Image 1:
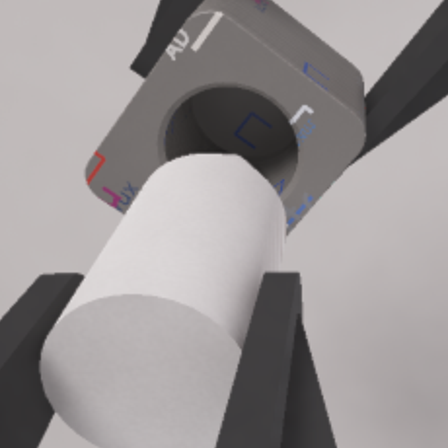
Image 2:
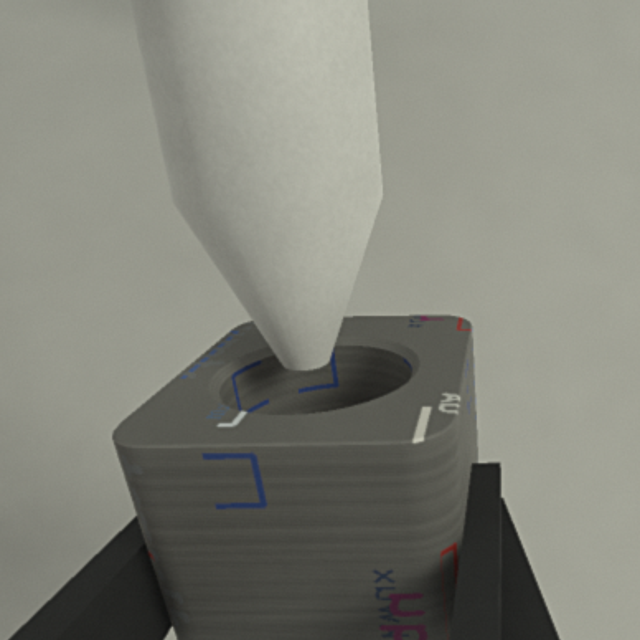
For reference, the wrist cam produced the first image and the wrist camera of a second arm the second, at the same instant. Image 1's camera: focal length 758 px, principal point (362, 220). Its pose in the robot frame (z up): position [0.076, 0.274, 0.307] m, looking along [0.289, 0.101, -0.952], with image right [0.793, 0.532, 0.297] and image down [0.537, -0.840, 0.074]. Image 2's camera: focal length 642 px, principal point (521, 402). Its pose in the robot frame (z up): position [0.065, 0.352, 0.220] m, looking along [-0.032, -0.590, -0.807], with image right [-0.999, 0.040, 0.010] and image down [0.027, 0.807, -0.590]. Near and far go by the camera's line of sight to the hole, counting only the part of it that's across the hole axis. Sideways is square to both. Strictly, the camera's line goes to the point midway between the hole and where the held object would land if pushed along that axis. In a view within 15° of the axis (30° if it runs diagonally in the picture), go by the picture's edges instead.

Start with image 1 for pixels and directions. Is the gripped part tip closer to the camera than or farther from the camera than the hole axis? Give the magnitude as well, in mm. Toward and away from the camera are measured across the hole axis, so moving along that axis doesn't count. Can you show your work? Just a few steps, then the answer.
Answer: Image 1: tip at (233, 169), hole at (230, 153)
Image 2: tip at (306, 362), hole at (318, 369)
Let g be the gap along the axis, d the offset away from image 1's camera, and s the offset to the right in image 1
s ≈ 1.7 mm
In image 1 it looks 3.2 mm out along the axis: 0.41 g + 0.91 d - 0.01 s = 3.2
In image 2 it looks 1.5 mm out along the axis: 0.93 g + 0.36 d + 0.01 s = 1.5
Solving: g = 0.3 mm, d = 3.4 mm
Answer: farther, 3.4 mm
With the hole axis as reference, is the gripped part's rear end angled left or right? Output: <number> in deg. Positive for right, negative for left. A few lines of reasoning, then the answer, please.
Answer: Tip at (233, 169)
50 mm back along its center line: (183, 294)
If it were straight, that would be at (188, 296)
The difference has a component of 5.9 px left
At about 6.37 px/mm, that's 5.9 / 6.37 = 0.9 mm
Its rear end leans asin(0.9 / 50) = 1° that way, so its tip points right
Answer: -1
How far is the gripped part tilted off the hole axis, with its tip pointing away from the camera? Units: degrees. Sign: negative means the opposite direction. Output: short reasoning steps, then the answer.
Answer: If it were straight, the gripped part would be seen about 25° from end-on
It's seen about 25° from end-on
Its rear end leans 25 - 25 = 0°
Answer: 0
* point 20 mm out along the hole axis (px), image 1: (215, 193)
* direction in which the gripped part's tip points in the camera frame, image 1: [0.01, -0.46, 0.89]
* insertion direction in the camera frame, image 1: [-0.01, -0.46, 0.89]
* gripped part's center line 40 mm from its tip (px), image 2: (266, 83)
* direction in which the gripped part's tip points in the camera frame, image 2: [-0.01, 0.91, 0.43]
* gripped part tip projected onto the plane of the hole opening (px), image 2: (306, 363)
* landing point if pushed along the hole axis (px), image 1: (233, 169)
